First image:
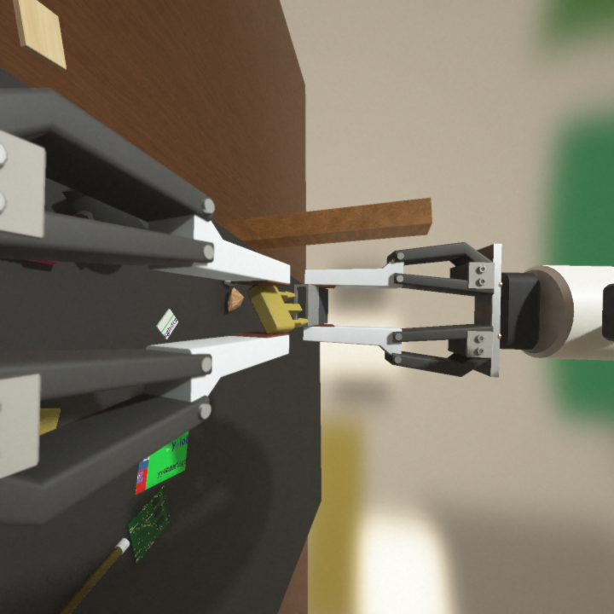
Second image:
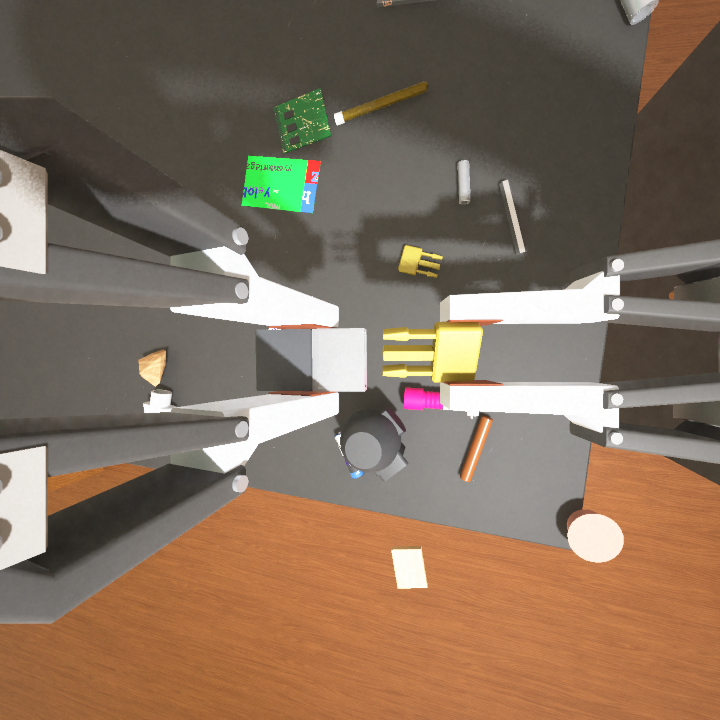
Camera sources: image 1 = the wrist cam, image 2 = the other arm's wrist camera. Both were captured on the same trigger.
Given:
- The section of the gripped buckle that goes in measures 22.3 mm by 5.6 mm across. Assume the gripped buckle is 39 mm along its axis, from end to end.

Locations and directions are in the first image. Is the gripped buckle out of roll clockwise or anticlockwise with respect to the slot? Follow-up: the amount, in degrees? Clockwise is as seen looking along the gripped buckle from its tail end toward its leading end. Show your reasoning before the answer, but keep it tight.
Across its leading end, its midline runs from (290, 295) to (304, 324)
Matched to the slot, that would run from (297, 293) to (297, 326)
So it's rolled about 30° anticlockwise
Answer: anticlockwise, 30 deg

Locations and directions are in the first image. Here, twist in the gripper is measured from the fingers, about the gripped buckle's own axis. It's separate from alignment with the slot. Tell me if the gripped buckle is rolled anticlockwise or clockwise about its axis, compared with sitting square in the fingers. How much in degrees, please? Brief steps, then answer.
Across its leading end, its midline runs from (290, 295) to (304, 324)
Square in the fingers, that would run from (297, 293) to (297, 326)
So it's rolled about 30° anticlockwise
Answer: anticlockwise, 30 deg

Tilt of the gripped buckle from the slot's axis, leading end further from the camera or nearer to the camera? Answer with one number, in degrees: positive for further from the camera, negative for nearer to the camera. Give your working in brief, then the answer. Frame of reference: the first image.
If it were straight, the gripped buckle would be seen about 21° from end-on
It's seen about 26° from end-on
Its tail end leans 26 - 21 = 5° further from the camera, so its leading end points nearer to the camera
Answer: -5
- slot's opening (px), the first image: (300, 305)
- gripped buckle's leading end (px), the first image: (297, 309)
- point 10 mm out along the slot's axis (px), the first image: (295, 304)
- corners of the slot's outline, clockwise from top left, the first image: (296, 286), (306, 286), (305, 323), (295, 323)
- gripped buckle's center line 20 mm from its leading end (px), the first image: (281, 309)
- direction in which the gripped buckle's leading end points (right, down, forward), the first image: [0.42, 0.01, 0.91]
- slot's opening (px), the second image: (365, 359)
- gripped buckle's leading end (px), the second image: (382, 352)
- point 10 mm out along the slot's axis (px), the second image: (388, 359)
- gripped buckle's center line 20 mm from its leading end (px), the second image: (430, 352)
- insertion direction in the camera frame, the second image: [-0.99, 0.00, 0.13]
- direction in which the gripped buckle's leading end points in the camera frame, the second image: [-1.00, 0.00, 0.04]
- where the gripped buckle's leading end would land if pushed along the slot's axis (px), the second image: (365, 353)
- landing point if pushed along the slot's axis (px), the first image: (302, 309)

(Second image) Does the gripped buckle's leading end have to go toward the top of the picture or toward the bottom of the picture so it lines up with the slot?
down

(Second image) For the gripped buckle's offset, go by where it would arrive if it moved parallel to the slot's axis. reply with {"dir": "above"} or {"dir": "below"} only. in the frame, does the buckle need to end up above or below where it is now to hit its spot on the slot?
{"dir": "below"}
